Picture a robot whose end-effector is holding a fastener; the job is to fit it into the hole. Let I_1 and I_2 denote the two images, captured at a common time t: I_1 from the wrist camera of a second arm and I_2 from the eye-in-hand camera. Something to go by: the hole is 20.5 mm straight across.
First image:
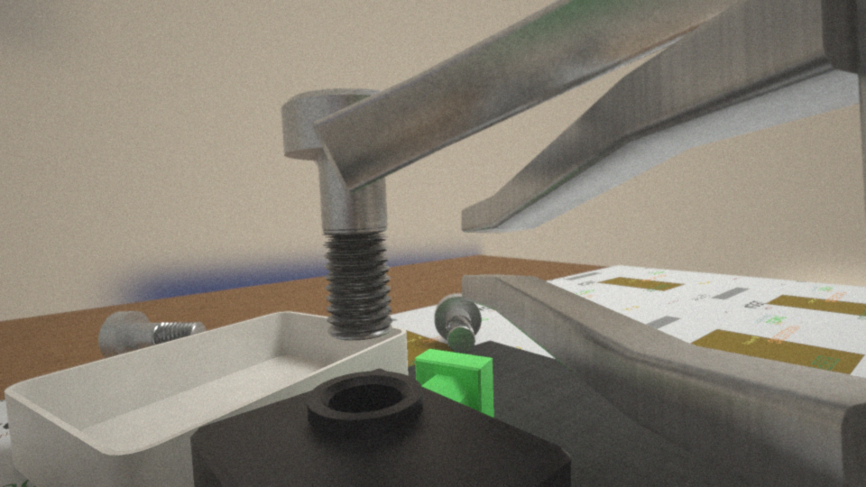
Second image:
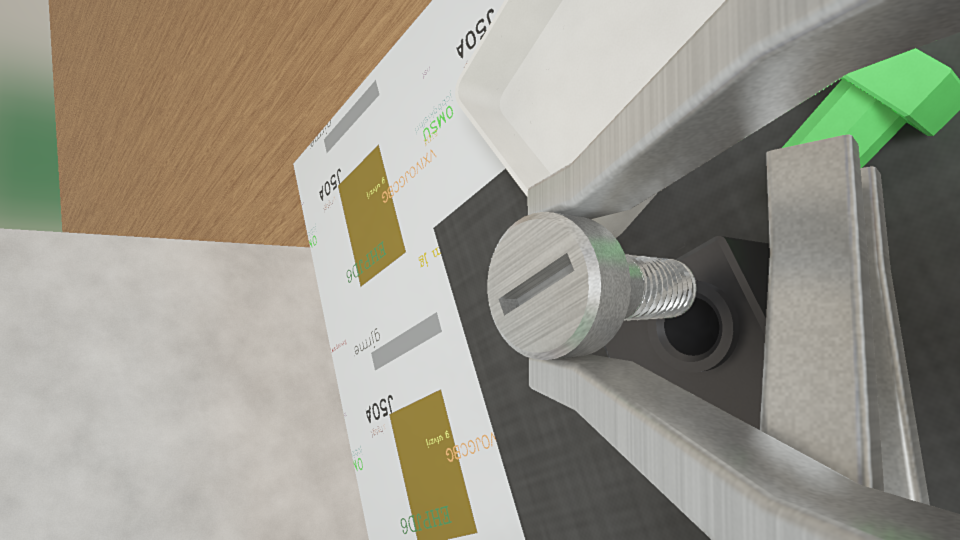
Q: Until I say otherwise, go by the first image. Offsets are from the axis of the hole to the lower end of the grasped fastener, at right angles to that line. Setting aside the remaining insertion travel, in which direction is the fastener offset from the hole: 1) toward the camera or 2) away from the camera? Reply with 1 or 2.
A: 2
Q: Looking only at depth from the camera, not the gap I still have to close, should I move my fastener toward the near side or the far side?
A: Toward the near side.
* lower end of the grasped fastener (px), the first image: (360, 331)
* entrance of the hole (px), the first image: (365, 392)
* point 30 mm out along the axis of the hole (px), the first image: (360, 285)
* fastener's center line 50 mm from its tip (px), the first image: (352, 165)
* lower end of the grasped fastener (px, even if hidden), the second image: (669, 288)
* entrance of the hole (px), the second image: (687, 326)
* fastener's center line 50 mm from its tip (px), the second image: (577, 286)
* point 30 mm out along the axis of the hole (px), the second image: (641, 329)
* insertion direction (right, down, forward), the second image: [0.72, 0.03, 0.69]
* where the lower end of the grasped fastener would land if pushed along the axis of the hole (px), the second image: (689, 288)
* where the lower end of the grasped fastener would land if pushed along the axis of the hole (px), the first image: (362, 375)
